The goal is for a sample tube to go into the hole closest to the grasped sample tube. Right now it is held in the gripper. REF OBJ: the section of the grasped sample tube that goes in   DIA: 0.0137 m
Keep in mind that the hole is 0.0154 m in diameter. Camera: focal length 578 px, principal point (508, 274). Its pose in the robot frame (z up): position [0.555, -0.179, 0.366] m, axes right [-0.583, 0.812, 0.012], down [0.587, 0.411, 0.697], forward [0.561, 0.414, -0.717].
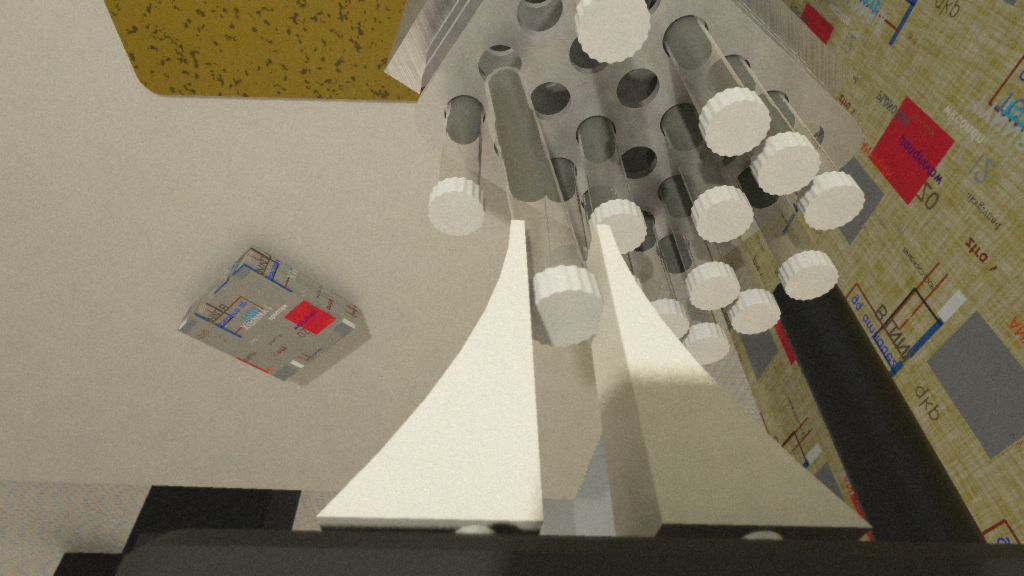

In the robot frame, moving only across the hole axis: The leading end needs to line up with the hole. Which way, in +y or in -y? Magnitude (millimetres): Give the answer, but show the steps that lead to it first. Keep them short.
Move right ≈ -1.5 mm, along [-0.59, 0.81, 0.00]
Move away from the camera ≈ -0.8 mm, along [0.81, 0.59, 0.00]
y: -1.5 × 0.81 + -0.8 × 0.59 = -1.7 mm
=> 1.7 mm -y
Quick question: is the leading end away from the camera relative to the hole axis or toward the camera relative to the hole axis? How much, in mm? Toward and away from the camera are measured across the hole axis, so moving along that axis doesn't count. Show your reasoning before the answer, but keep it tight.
Leading end at (504, 83), hole at (500, 66)
Gap along the axis ≈ 11.5 mm
Pushed straight in, it lands at (504, 69)
Its miss has a component of 2.3 px away from the camera
Scale that way ≈ 2.74 px/mm
Offset = 2.3 / 2.74 = 0.8 mm
=> 0.8 mm away
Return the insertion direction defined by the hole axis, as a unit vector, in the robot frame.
[0.00, 0.00, -1.00]
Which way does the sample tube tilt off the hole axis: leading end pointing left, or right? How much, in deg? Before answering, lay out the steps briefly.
Leading end at (504, 83)
50 mm back along its center line: (525, 163)
If it were straight, that would be at (506, 167)
The difference has a component of 19.5 px right
At about 3.61 px/mm, that's 19.5 / 3.61 = 5.4 mm
Its back end leans asin(5.4 / 50) = 6° that way, so its leading end points left
=> 6° left
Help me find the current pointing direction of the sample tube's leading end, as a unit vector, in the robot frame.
[0.08, -0.08, -0.99]
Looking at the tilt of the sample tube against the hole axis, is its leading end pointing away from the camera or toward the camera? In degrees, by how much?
1° away
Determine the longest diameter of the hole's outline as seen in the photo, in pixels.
44
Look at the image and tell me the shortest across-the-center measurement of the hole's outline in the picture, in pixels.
42
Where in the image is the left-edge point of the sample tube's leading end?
(486, 85)
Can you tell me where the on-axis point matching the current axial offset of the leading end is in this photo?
(500, 81)
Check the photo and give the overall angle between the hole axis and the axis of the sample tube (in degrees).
6
